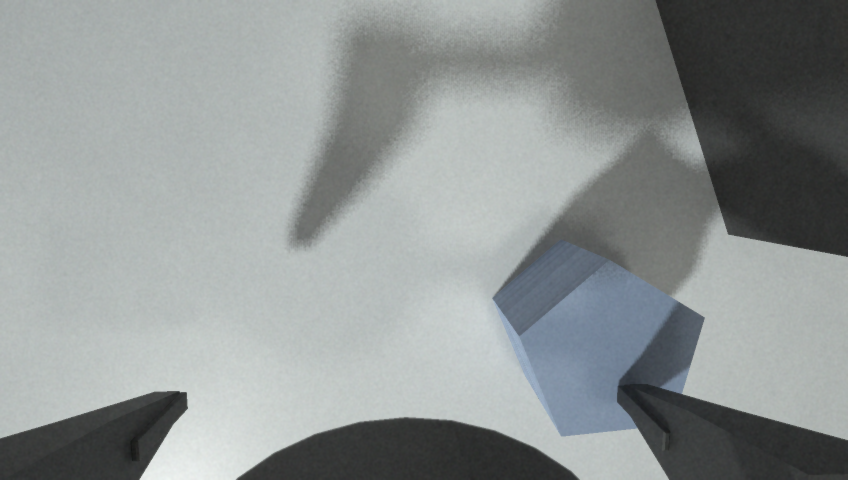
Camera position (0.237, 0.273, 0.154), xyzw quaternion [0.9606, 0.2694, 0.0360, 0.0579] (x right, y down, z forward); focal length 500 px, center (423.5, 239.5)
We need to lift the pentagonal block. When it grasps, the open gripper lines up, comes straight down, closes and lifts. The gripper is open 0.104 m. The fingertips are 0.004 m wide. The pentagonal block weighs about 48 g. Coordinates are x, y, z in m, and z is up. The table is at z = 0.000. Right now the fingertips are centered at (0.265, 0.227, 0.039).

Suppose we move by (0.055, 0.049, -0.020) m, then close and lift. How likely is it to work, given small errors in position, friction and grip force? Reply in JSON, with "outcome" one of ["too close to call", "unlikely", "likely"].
{"outcome": "likely"}

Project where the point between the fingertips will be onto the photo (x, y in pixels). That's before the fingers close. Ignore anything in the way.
(659, 316)

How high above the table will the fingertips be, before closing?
0.018 m

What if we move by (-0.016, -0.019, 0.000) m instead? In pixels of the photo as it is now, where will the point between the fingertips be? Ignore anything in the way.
(309, 429)
